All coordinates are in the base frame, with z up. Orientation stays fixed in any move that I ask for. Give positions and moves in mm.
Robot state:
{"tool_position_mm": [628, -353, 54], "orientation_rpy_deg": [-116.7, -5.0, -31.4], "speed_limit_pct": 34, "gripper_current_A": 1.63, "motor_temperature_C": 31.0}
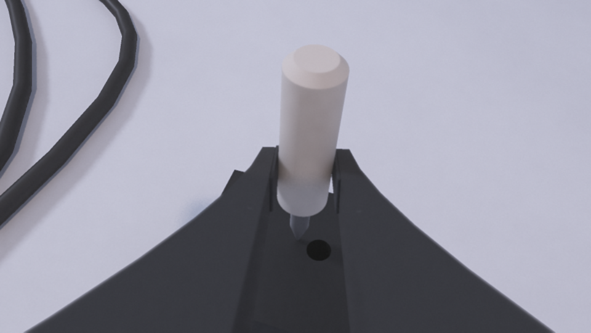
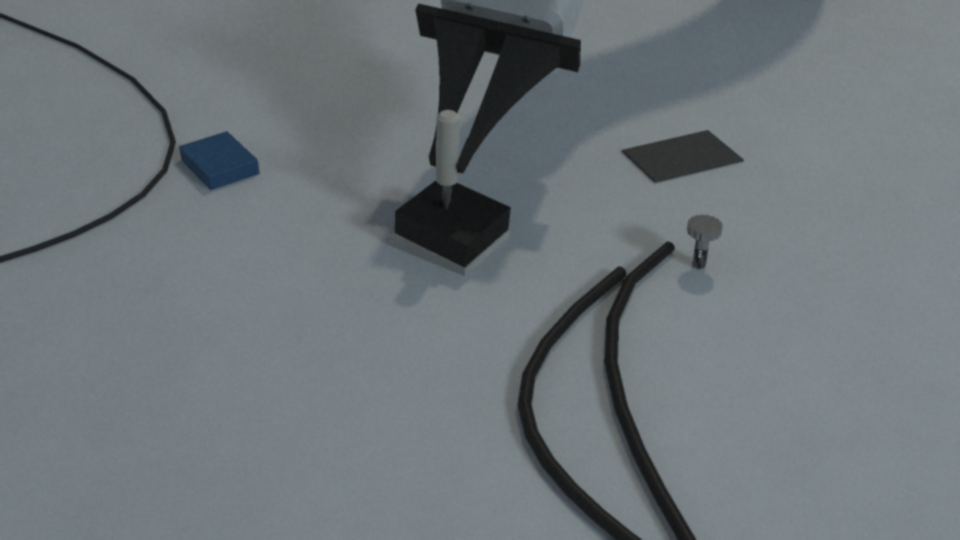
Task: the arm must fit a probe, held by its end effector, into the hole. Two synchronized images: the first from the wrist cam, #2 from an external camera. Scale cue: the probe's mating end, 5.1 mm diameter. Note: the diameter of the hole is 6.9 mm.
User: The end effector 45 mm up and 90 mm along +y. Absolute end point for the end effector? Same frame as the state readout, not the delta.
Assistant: [628, -263, 99]
